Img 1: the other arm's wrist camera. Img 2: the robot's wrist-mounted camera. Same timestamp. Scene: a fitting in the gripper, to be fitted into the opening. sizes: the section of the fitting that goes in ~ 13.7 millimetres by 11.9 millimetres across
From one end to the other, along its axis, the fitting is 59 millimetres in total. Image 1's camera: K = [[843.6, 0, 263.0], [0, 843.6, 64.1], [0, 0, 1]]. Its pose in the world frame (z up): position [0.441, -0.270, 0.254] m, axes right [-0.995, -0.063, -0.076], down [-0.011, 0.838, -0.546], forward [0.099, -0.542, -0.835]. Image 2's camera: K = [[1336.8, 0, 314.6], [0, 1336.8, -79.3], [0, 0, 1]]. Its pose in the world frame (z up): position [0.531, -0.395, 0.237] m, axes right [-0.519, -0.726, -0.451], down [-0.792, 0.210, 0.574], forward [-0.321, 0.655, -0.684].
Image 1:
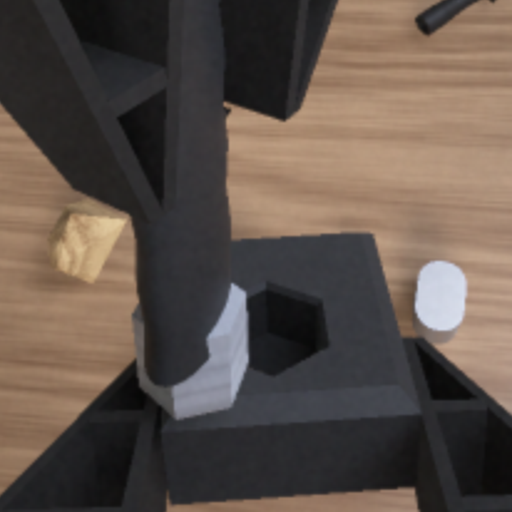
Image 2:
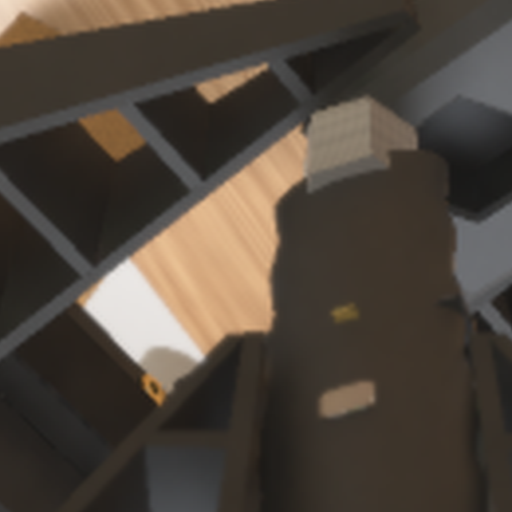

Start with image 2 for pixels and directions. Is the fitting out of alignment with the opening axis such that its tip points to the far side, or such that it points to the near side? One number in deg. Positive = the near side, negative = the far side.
1.0
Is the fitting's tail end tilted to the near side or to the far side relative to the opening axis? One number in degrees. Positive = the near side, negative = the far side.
-1.0
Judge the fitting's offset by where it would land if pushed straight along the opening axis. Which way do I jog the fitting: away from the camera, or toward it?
away
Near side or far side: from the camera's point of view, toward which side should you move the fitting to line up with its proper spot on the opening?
Far side
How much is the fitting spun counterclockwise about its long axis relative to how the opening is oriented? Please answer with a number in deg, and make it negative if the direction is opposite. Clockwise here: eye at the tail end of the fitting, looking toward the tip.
-18.3
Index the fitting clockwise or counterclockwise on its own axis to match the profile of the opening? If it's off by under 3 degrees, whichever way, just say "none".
Counterclockwise
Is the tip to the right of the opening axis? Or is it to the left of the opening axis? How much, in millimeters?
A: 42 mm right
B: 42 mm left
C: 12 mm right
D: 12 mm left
D
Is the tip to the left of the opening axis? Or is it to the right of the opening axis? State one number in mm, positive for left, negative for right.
12
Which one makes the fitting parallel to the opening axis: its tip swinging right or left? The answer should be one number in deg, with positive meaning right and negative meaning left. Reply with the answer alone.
0.8
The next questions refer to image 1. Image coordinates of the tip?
x=194, y=378
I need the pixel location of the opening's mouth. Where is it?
x=269, y=325
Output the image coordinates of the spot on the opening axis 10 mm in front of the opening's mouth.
x=266, y=267
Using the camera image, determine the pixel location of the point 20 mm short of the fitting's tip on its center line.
x=186, y=250
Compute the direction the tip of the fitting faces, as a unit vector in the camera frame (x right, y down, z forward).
[0.01, 0.89, 0.45]
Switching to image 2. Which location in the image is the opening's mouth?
x=469, y=160
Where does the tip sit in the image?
x=358, y=144
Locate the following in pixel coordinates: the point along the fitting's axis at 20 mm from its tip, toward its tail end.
x=361, y=255
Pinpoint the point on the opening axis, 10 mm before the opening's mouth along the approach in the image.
x=476, y=212
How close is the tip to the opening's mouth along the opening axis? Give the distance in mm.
0 mm
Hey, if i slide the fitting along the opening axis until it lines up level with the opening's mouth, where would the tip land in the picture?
x=358, y=142
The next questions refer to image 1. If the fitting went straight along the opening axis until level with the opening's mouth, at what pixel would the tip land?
x=195, y=379
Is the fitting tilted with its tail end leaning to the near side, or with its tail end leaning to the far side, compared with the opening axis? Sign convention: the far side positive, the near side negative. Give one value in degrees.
0.1
